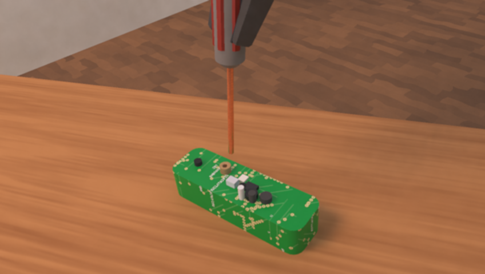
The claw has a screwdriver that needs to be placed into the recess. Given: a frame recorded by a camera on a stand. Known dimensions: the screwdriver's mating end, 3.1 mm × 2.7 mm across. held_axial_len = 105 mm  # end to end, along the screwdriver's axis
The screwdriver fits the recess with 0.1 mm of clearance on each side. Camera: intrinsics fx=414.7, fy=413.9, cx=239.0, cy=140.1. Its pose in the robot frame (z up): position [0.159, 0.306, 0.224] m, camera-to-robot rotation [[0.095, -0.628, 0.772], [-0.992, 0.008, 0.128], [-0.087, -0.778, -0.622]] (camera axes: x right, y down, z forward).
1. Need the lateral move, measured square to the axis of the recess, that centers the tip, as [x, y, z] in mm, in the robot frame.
[14.2, 7.6, 0.0]
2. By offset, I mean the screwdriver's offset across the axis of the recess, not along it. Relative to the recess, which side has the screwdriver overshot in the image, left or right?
Right
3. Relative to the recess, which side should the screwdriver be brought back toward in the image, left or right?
Left
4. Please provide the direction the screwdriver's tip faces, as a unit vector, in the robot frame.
[-0.03, 0.09, -1.00]
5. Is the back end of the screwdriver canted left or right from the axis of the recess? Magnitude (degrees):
right, 5.3 degrees
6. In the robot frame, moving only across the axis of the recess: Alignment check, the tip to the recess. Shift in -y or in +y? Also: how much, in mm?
+y, 7.6 mm
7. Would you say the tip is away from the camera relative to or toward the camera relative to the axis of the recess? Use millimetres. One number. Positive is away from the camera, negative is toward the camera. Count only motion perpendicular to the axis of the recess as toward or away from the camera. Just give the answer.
-15.5
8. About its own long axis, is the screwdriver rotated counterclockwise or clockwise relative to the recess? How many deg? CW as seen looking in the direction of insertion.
Unclear from this view: somewhere between 50.0 degrees clockwise and 18.0 degrees counterclockwise. A closer look or another angle would help.
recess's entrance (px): [225, 165]
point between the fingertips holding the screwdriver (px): [228, 37]
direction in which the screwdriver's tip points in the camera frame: [0.00, 0.79, 0.61]
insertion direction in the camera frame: [0.09, 0.78, 0.62]
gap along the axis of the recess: 22.3 mm
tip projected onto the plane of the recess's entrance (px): [234, 181]
